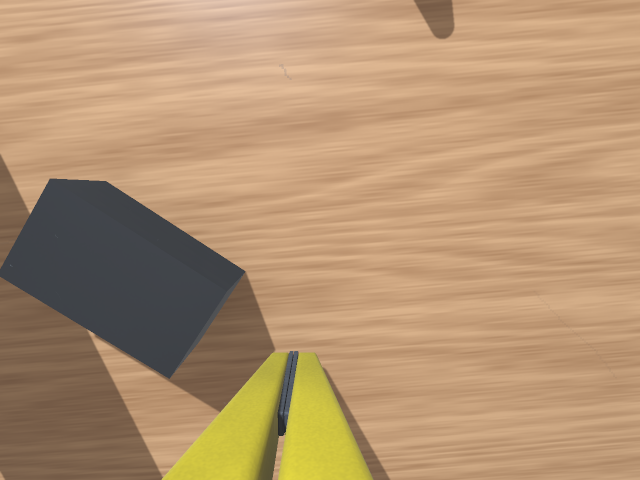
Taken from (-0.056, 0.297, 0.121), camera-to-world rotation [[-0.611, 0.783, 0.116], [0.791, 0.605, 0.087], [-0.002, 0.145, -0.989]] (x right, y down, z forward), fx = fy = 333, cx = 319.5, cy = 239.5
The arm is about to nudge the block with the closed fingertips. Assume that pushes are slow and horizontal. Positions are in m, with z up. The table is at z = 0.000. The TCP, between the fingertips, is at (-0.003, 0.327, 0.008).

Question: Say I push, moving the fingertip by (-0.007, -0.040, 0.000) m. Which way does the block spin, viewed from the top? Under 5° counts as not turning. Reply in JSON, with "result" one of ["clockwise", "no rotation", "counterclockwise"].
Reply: {"result": "counterclockwise"}

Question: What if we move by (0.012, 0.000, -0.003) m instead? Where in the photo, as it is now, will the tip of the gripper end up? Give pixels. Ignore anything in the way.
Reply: (276, 377)
